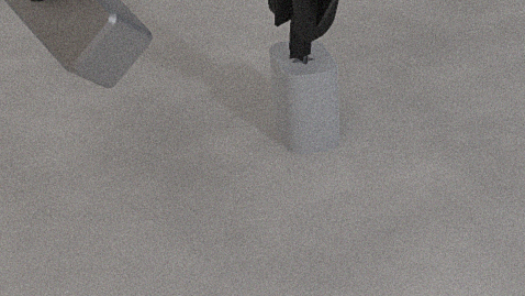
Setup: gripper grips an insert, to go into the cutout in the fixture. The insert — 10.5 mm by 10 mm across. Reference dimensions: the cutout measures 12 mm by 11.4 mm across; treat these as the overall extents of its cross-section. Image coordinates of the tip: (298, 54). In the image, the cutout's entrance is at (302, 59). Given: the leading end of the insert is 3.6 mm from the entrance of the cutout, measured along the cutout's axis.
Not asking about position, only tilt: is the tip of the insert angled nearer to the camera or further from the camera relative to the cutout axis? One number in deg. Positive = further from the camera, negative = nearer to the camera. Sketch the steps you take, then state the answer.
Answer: Tip at (298, 54)
10 mm back along its center line: (299, 38)
If it were straight, that would be at (297, 34)
The difference has a component of 3.1 px nearer to the camera
At about 0.9 px/mm, that's 3.1 / 0.9 = 3.4 mm
Its back end leans asin(3.4 / 10) = 20° that way, so its tip points further from the camera
Final answer: 20

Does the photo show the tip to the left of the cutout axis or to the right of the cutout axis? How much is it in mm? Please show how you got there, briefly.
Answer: Tip at (298, 54), cutout at (302, 59)
Gap along the axis ≈ 3.6 mm
Pushed straight in, it lands at (299, 61)
Its miss has a component of 3.6 px to the left
Scale that way ≈ 2.13 px/mm
Offset = 3.6 / 2.13 = 1.7 mm
Final answer: 1.7 mm left

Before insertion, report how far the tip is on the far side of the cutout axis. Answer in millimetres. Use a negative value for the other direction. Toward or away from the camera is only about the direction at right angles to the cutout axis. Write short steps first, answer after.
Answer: Tip at (298, 54), cutout at (302, 59)
Gap along the axis ≈ 3.6 mm
Pushed straight in, it lands at (299, 61)
Its miss has a component of 2.1 px nearer to the camera
Scale that way ≈ 0.92 px/mm
Offset = 2.1 / 0.92 = 2.3 mm
Final answer: -2.3

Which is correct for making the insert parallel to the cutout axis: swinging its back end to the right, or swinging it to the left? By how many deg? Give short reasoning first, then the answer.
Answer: Tip at (298, 54)
10 mm back along its center line: (299, 38)
If it were straight, that would be at (297, 34)
The difference has a component of 1.8 px to the right
At about 2.18 px/mm, that's 1.8 / 2.18 = 0.8 mm
Its back end leans asin(0.8 / 10) = 5° that way, so its tip points to the left
Final answer: 5 degrees left

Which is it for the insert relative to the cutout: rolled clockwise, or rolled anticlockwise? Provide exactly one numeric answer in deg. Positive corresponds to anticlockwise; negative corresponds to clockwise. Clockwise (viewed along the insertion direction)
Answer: 6
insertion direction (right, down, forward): [-0.03, 0.82, 0.57]
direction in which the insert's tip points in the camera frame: [-0.16, 0.57, 0.80]
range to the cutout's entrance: 49.4 cm
